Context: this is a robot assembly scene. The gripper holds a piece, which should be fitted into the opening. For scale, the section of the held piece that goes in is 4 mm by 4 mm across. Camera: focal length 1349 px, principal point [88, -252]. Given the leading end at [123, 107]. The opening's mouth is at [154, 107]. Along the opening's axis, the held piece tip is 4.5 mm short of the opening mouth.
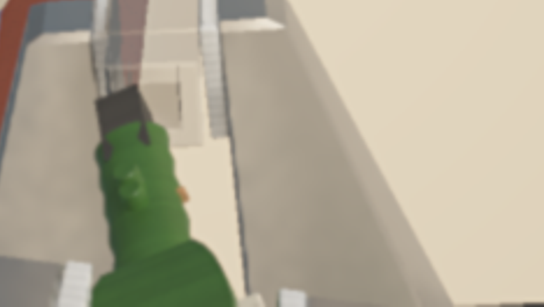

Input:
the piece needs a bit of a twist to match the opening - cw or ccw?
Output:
cw
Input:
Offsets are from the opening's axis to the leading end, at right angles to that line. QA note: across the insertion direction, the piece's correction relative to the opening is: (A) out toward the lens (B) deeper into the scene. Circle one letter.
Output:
B
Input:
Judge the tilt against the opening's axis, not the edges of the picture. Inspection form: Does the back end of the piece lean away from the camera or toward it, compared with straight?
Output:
The back end leans 7° away from the camera.
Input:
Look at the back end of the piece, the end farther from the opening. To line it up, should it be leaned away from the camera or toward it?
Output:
Toward it
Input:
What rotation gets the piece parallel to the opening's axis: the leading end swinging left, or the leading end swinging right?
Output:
Right
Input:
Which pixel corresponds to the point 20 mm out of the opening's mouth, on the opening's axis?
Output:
[148, 235]
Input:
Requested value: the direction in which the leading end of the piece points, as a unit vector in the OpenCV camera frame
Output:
[-0.10, -0.35, 0.93]
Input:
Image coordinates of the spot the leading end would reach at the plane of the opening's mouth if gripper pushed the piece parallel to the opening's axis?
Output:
[125, 83]
